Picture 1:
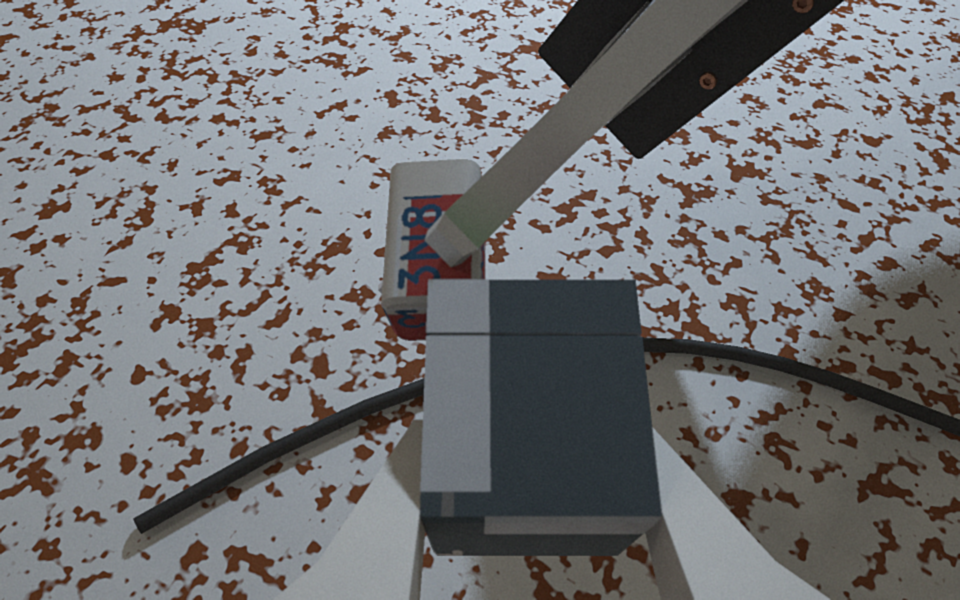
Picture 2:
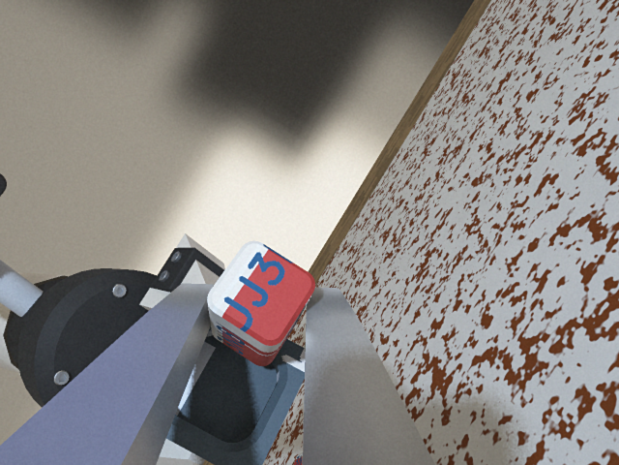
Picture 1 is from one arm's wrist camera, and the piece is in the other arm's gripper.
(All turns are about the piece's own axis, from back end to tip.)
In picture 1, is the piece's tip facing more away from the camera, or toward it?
Toward
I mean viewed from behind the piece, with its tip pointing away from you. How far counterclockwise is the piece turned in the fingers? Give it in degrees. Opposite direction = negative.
-30.0
